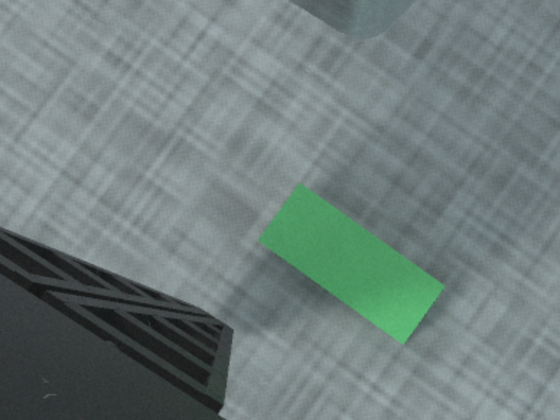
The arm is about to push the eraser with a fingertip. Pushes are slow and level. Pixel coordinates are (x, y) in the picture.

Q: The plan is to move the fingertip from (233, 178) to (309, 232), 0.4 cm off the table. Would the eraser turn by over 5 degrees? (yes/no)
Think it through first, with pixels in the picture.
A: In the picture, it goes mostly right.
The center of mass is at (354, 264).
The push's line passes through the center of mass.
Pushing right, through the center of mass, slides it with almost no turn.
Answer: no
